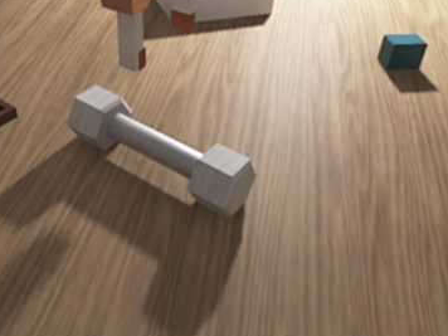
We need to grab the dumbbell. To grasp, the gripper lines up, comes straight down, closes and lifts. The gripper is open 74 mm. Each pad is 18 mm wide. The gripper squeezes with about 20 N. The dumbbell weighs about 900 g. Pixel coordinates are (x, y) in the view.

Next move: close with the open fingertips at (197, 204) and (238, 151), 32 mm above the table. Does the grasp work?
No.
